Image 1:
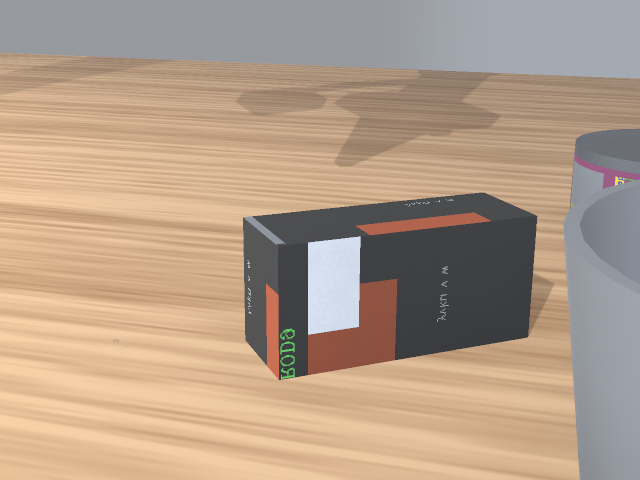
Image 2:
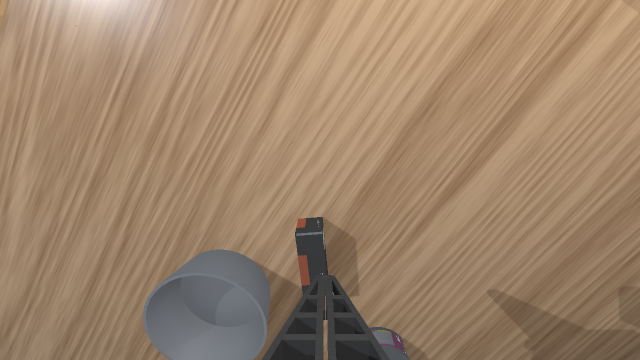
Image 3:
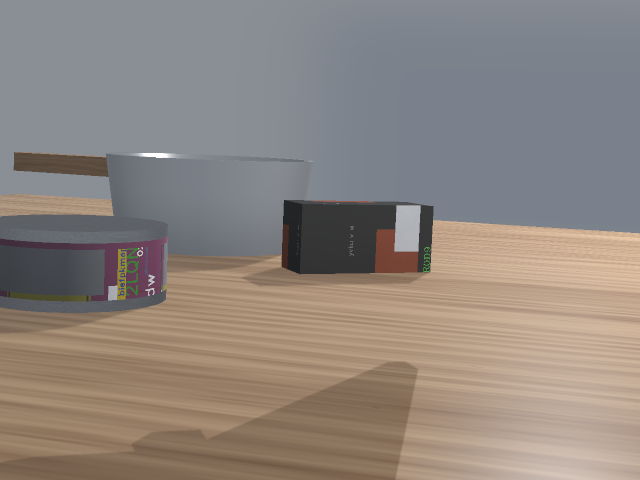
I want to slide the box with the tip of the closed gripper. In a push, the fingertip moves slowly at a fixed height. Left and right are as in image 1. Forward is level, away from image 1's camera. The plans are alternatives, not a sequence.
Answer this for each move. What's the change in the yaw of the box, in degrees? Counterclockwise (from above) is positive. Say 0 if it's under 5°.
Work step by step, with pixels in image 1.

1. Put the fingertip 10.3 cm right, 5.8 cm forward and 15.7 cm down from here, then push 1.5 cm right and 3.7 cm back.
Center of mass: (389, 278)
Path: (419, 218) to (478, 250)
Looking along the push, its line passes 2.9 cm left of the center of mass.
Pushing on the left turns it clockwise.
Answer: -30

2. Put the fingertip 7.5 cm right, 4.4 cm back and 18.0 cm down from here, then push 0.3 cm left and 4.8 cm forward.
Center of mass: (389, 278)
Path: (347, 408) to (332, 336)
Looking along the push, its line passes 1.8 cm left of the center of mass.
Pushing on the left turns it clockwise.
Answer: -32

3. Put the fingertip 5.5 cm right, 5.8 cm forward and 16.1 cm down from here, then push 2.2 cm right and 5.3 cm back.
Center of mass: (389, 278)
Path: (284, 227) to (348, 276)
Looking along the push, its line passes 1.5 cm right of the center of mass.
Pushing on the right turns it counterclockwise.
Answer: 32

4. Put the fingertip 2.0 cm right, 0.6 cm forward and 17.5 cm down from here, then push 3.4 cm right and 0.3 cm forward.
Center of mass: (389, 278)
Path: (166, 316) to (276, 313)
Looking along the push, its line passes 0.1 cm right of the center of mass.
That leaves almost no lever to turn it.
Answer: 0

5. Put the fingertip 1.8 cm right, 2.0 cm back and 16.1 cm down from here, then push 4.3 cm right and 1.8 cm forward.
Center of mass: (389, 278)
Path: (144, 306) to (300, 285)
Looking along the push, its line passes 0.4 cm right of the center of mass.
That leaves almost no lever to turn it.
Answer: 0

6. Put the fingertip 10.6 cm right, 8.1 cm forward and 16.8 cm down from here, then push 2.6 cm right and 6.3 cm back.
Center of mass: (389, 278)
Path: (420, 229) to (522, 286)
Looking along the push, its line passes 4.1 cm left of the center of mass.
Pushing on the left turns it clockwise.
Answer: -38
